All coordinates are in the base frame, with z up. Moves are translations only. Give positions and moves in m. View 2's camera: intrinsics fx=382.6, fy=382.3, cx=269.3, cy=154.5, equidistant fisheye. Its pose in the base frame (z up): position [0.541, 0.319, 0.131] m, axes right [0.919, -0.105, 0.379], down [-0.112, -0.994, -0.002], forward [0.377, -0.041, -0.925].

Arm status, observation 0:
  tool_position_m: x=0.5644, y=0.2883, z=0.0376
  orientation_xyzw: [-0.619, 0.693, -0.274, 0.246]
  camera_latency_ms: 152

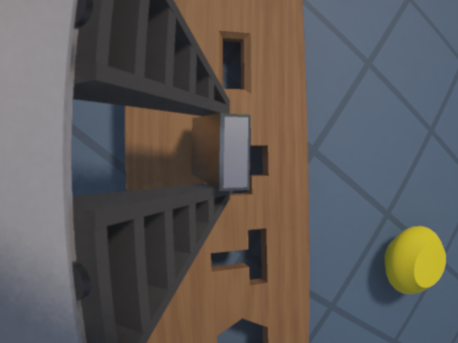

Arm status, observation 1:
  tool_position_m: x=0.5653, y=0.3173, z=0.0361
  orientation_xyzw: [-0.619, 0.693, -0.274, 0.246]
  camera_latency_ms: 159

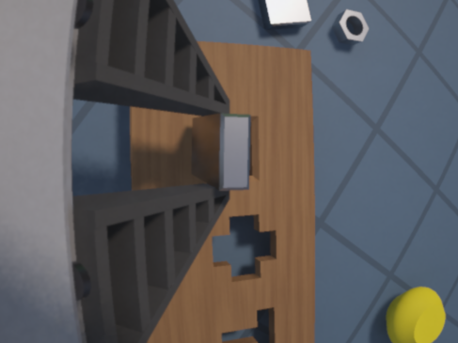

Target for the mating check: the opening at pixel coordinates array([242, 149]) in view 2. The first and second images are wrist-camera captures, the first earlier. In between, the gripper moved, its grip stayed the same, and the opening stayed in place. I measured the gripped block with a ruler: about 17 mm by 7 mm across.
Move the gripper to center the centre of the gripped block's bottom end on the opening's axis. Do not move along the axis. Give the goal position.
x=0.5790, y=0.3149, z=0.0361
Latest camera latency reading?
159 ms
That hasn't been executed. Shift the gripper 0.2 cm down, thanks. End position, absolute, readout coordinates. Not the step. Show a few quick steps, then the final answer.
Now at x=0.5653, y=0.3173, z=0.0361
Move by x=0.0000, y=0.0000, z=-0.0020
x: 0.5653 + 0.0000 = 0.5653
y: 0.3173 + 0.0000 = 0.3173
z: 0.0361 - 0.0020 = 0.0341
Answer: x=0.5653, y=0.3173, z=0.0341
